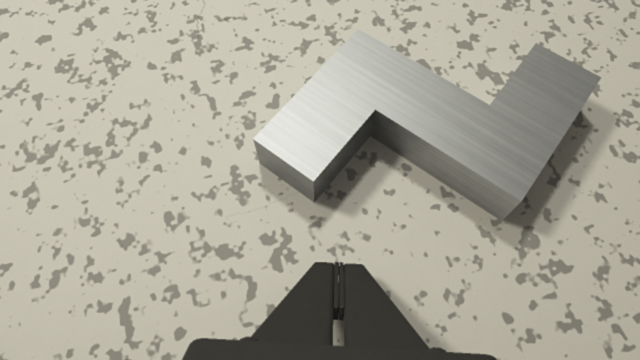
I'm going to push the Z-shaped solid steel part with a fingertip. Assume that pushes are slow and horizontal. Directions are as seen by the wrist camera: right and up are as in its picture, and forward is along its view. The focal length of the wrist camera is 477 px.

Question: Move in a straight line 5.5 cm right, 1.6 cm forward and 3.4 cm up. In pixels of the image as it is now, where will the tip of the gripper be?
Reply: [498, 160]

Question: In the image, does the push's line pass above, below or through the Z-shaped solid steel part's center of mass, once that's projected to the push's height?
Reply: Below it

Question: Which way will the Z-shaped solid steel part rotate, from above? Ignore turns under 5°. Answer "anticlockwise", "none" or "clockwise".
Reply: anticlockwise
